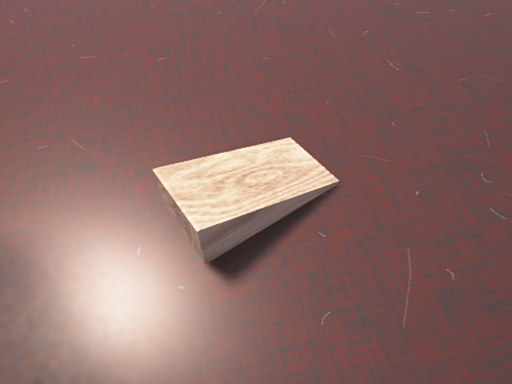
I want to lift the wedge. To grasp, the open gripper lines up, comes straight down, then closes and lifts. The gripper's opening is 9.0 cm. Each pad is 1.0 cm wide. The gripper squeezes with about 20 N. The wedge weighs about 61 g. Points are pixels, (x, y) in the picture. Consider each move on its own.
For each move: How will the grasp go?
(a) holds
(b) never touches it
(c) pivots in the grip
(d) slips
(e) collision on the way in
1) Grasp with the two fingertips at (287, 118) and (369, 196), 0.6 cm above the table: b
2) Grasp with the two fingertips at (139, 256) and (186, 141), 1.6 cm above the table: d
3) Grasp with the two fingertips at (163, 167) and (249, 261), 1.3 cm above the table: a
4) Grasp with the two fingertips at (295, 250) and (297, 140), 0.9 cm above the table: d
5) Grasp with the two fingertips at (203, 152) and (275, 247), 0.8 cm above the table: a
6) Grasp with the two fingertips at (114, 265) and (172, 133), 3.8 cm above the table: b
